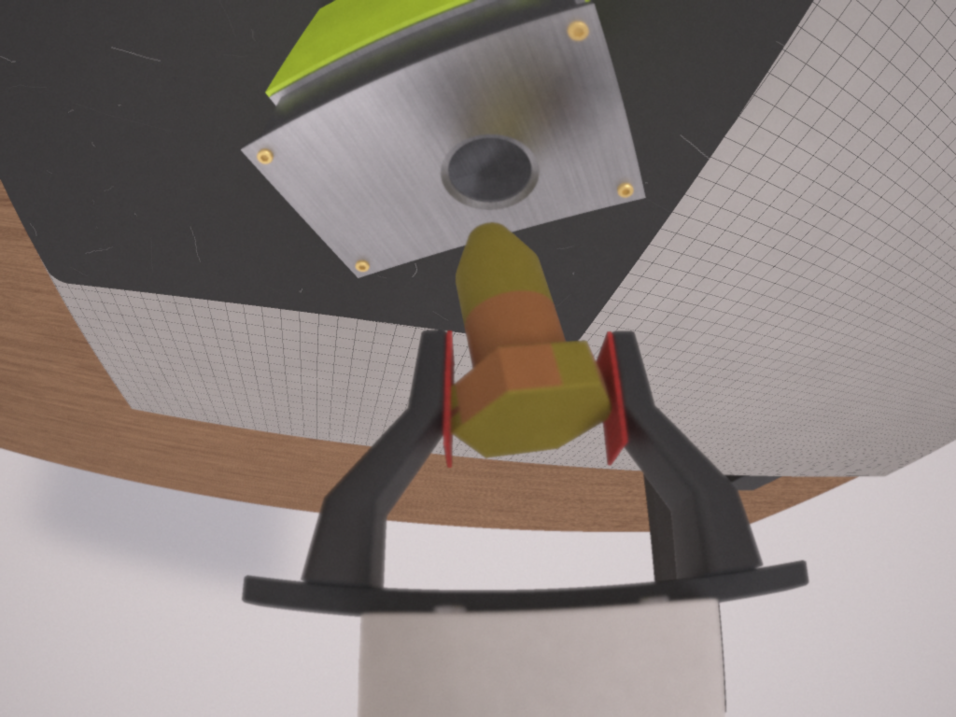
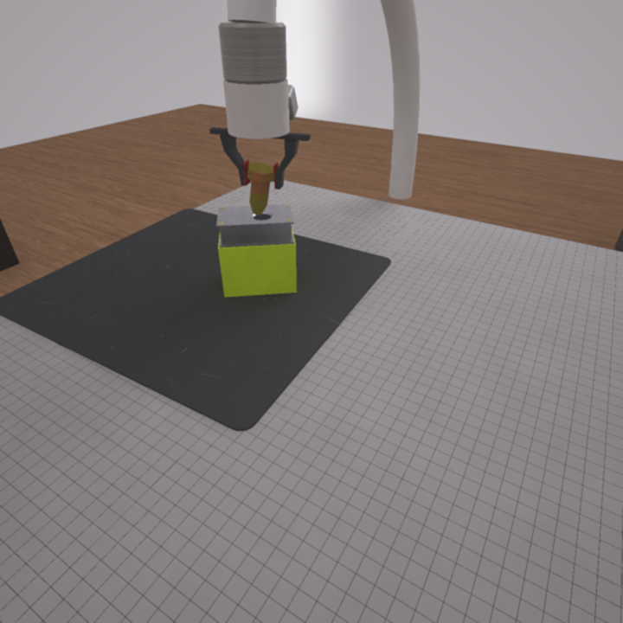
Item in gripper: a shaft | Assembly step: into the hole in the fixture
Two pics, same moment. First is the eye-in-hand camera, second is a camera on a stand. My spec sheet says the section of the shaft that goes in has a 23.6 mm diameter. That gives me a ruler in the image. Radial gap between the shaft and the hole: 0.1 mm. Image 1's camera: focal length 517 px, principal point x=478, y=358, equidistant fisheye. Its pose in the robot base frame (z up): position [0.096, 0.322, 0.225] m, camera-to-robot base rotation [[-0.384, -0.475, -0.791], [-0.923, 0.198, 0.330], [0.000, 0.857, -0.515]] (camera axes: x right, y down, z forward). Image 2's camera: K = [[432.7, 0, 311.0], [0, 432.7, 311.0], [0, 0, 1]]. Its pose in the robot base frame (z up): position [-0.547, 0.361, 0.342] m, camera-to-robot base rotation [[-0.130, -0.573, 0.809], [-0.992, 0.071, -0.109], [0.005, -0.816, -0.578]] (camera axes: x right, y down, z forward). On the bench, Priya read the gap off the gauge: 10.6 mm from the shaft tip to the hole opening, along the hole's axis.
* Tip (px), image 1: x=488, y=237
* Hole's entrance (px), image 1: x=489, y=174
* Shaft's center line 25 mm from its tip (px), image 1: x=506, y=304
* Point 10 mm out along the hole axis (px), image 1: x=490, y=197
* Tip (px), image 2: x=257, y=213
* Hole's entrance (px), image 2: x=262, y=216
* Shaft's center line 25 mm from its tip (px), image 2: x=259, y=195
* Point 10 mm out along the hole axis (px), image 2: x=261, y=209
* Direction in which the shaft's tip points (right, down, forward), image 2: [-0.18, 0.78, 0.59]
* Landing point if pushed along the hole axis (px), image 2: x=257, y=220
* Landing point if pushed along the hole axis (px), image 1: x=488, y=213

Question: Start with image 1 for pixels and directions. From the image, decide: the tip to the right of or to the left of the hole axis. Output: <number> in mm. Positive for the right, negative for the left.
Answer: -1

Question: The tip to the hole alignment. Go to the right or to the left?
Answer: Right

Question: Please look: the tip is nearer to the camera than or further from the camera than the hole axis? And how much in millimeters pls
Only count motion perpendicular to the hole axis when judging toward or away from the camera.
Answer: 15 mm further

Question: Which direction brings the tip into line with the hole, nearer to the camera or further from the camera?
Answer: Nearer

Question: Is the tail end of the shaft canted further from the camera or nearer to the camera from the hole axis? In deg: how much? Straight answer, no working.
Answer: 0 degrees

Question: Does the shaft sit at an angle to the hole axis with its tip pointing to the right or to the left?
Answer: Left

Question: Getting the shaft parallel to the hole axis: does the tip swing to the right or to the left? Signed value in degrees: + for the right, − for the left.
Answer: 10

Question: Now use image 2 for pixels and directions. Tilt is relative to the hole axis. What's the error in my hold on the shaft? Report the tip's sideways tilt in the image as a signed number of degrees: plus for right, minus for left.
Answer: -10°

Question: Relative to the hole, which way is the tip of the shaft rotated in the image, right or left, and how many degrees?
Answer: Left, 10 degrees

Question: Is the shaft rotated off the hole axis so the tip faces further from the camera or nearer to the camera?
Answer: Further

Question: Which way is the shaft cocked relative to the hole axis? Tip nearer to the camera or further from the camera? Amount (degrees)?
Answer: 3 degrees further

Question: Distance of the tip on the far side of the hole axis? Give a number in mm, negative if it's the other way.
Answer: -14

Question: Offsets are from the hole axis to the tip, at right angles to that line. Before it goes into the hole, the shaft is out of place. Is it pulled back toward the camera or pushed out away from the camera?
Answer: Pulled back

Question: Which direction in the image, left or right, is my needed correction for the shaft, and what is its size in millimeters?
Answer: Right, 6 mm

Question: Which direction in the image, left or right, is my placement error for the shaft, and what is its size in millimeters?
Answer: Left, 6 mm
